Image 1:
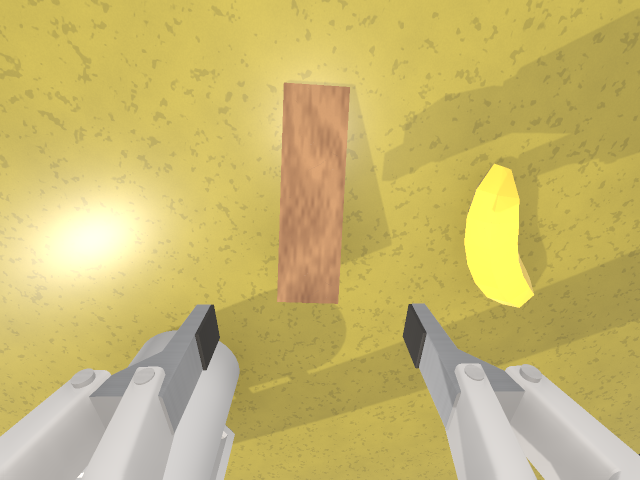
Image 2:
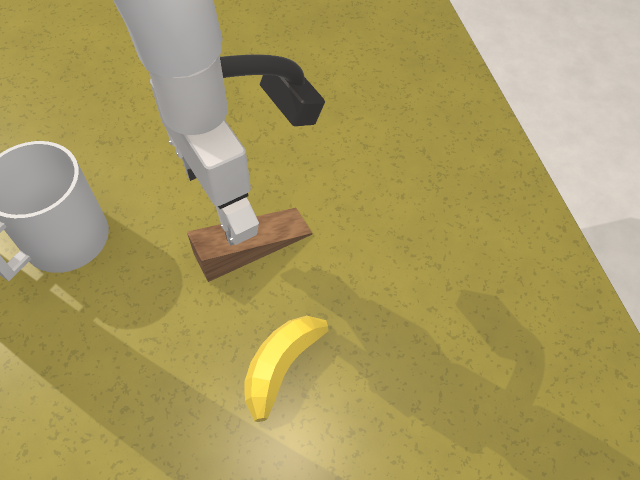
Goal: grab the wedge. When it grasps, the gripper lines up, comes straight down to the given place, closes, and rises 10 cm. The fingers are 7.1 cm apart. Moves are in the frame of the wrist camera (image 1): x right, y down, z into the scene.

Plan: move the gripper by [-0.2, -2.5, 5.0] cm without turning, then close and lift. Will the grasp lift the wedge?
Yes.

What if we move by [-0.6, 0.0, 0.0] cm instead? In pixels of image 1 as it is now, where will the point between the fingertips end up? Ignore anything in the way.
[295, 320]

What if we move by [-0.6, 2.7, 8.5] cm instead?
[307, 323]

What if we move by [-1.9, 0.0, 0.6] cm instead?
[264, 316]

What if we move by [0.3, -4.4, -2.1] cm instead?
[320, 195]
